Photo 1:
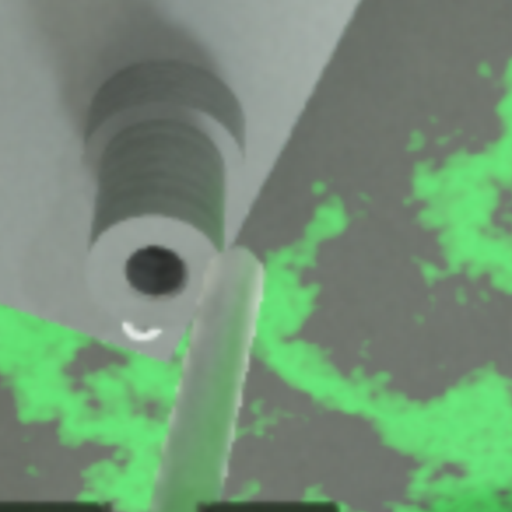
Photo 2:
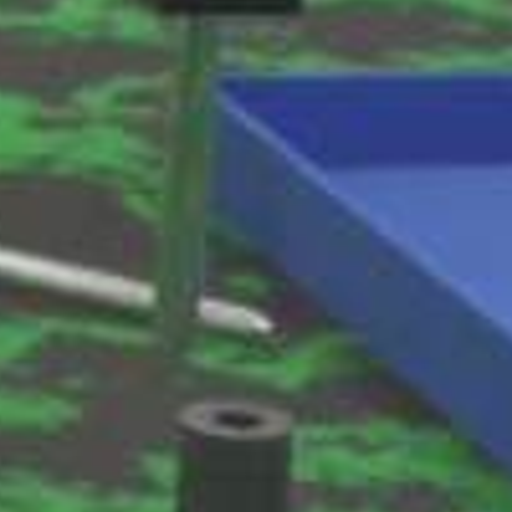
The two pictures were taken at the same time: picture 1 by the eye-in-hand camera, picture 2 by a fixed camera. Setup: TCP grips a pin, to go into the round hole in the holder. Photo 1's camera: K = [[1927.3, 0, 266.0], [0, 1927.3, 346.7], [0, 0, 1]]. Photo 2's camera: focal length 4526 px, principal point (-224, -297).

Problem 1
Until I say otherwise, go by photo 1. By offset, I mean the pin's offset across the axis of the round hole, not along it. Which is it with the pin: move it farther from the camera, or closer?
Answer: Move it farther from the camera, 6 mm.
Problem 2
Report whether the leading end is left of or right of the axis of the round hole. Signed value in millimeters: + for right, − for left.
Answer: 8
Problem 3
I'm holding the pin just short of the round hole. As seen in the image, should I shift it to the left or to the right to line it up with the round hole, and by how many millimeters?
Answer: To the left, 8 mm
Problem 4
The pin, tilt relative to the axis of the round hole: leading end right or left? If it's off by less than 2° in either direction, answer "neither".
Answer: right
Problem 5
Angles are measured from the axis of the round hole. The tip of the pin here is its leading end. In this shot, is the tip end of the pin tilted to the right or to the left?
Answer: It's tilted to the right.
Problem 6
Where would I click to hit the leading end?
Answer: (240, 255)
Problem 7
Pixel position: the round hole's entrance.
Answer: (154, 273)
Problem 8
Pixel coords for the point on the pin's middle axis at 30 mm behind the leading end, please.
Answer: (194, 461)
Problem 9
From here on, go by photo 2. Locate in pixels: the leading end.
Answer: (172, 354)
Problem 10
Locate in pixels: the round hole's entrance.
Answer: (237, 419)
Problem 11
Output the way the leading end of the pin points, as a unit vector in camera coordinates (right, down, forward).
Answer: [-0.05, 0.96, 0.27]
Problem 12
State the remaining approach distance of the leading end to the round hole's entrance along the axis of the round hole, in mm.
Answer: 5 mm
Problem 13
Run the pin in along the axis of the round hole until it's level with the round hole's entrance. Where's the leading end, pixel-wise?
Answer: (170, 397)
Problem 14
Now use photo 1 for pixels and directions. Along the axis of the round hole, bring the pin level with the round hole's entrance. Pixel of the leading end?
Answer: (240, 224)
